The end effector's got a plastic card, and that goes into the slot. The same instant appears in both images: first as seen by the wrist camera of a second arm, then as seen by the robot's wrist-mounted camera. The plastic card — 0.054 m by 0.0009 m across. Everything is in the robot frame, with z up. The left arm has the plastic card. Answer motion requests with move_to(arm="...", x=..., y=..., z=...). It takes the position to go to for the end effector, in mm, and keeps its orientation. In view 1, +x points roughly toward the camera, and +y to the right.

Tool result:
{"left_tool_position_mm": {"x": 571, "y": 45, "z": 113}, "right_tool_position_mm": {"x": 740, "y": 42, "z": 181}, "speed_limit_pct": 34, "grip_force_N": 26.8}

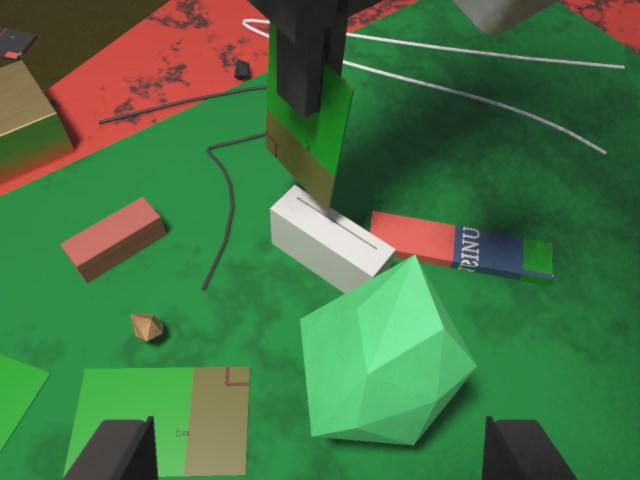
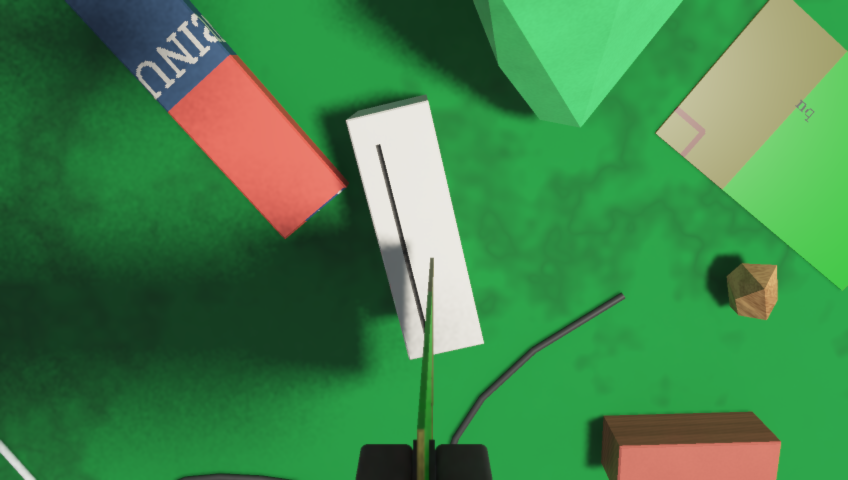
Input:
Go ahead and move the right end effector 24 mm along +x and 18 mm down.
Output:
move_to(arm="right", x=764, y=42, z=163)

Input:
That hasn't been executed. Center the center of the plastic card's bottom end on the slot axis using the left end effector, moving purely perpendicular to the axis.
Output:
move_to(arm="left", x=587, y=67, z=113)
